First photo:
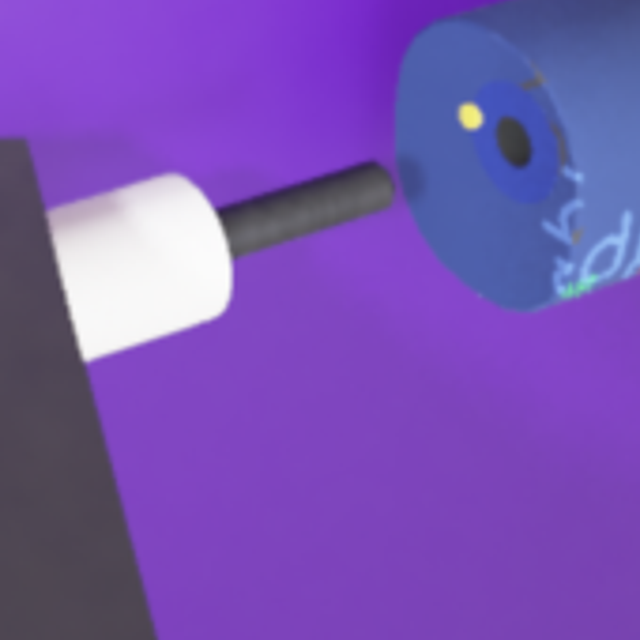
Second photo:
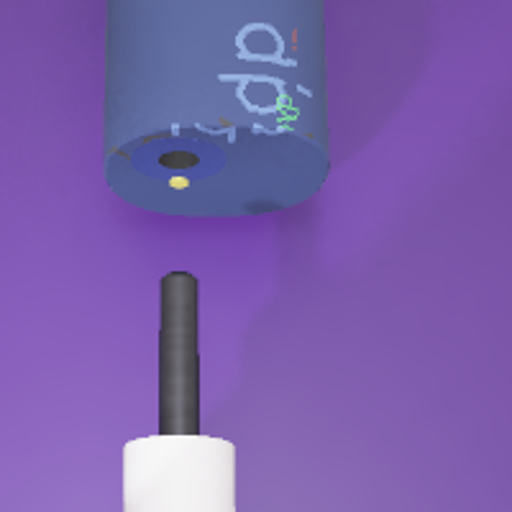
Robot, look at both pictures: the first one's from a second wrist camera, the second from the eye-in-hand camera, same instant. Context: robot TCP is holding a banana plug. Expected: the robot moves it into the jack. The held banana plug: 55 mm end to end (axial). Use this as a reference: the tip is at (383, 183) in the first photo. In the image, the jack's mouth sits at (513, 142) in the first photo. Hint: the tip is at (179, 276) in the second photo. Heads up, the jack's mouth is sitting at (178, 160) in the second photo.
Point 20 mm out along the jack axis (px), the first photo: (309, 206)
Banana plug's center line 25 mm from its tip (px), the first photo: (106, 271)
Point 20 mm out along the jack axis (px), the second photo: (178, 341)
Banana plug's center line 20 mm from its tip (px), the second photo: (179, 467)
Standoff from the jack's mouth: 13.0 mm
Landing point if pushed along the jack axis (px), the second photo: (179, 160)
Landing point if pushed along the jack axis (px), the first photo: (513, 141)

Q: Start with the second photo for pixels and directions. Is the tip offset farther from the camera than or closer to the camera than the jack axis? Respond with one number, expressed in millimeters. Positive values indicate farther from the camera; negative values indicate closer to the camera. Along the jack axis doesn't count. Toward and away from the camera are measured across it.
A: 0.1
